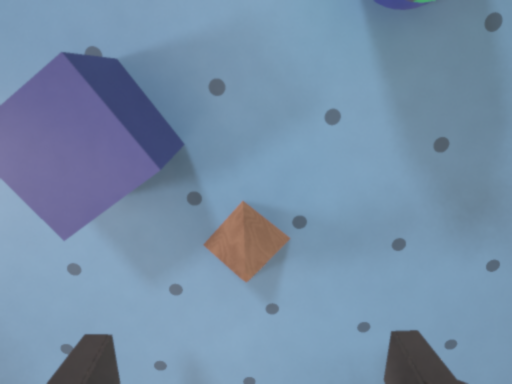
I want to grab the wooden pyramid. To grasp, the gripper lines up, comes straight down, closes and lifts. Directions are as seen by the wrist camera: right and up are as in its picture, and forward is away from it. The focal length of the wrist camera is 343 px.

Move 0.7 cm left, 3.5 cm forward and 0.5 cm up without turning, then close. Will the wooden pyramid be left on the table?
Yes.
